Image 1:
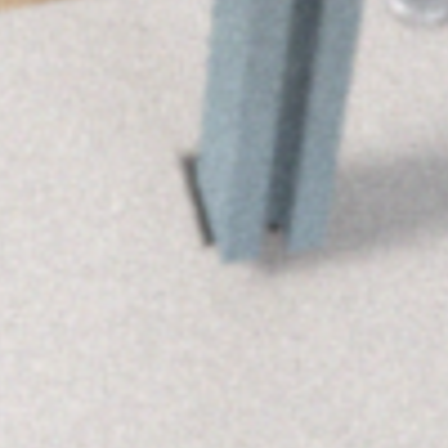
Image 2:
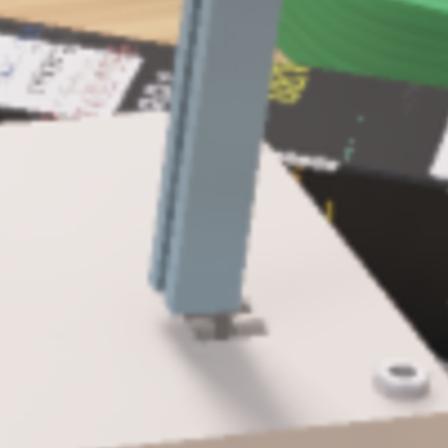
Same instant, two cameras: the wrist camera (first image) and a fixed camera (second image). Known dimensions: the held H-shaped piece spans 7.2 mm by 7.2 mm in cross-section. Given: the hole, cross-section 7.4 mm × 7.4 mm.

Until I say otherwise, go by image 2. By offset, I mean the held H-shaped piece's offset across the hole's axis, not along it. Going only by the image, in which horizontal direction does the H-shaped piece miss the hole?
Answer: Leftward
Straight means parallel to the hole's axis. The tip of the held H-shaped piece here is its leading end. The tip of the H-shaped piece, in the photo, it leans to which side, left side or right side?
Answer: left
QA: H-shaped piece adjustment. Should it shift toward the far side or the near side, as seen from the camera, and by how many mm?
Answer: Far side, 1.2 mm
